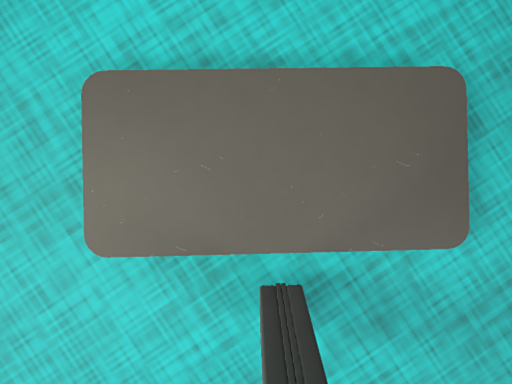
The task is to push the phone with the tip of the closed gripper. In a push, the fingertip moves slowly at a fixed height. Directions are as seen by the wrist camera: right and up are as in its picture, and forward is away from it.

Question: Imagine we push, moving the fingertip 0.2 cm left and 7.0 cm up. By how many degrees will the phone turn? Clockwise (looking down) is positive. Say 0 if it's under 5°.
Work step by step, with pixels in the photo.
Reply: The push goes from (279, 302) to (274, 127).
In the photo, it goes mostly up.
The center of mass is at (276, 162).
The push's line passes through the center of mass.
Pushing up, through the center of mass, slides it with almost no turn.
Answer: 0
